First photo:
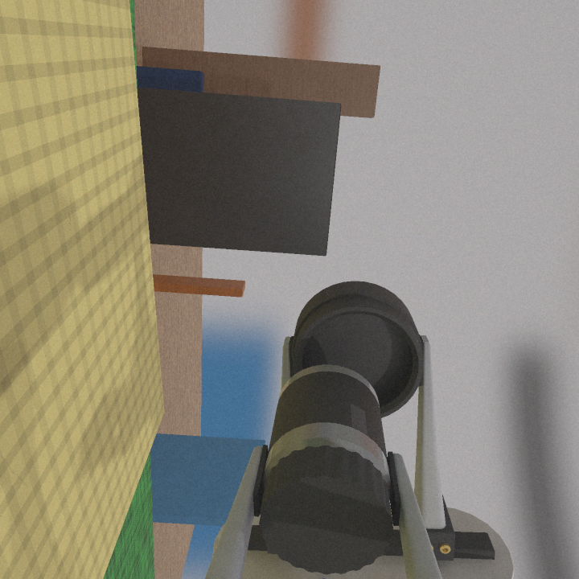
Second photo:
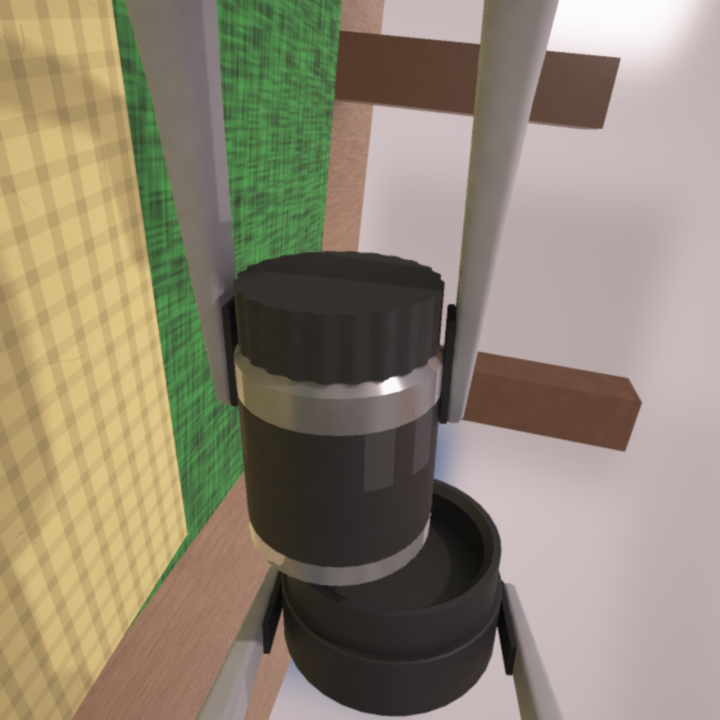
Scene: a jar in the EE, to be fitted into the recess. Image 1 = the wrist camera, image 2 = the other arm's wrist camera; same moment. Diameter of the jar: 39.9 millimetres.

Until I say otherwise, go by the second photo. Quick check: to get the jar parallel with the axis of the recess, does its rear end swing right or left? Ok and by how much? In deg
0°
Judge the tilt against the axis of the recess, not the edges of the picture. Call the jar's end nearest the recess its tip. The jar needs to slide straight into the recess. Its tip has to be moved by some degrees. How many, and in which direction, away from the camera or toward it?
3 degrees, toward the camera.
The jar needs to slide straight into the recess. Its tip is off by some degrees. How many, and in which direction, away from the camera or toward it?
3 degrees, away from the camera.
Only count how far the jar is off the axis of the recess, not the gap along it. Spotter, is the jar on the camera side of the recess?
Yes
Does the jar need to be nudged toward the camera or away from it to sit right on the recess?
Away from it
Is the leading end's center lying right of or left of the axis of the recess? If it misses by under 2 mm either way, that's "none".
Left
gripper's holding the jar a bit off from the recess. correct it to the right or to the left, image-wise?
to the right
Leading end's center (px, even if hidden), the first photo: (328, 405)
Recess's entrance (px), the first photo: (357, 367)
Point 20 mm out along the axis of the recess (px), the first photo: (359, 393)
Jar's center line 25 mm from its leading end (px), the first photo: (327, 448)
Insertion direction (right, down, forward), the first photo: [0.09, -0.32, 0.94]
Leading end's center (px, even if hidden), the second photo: (340, 522)
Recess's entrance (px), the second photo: (392, 531)
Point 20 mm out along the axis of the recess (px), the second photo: (396, 463)
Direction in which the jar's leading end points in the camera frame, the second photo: [-0.02, 0.90, 0.43]
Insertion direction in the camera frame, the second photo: [-0.02, 0.92, 0.39]
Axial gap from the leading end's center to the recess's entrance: 10.7 mm
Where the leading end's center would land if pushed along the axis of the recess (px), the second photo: (339, 559)
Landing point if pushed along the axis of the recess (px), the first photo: (328, 390)
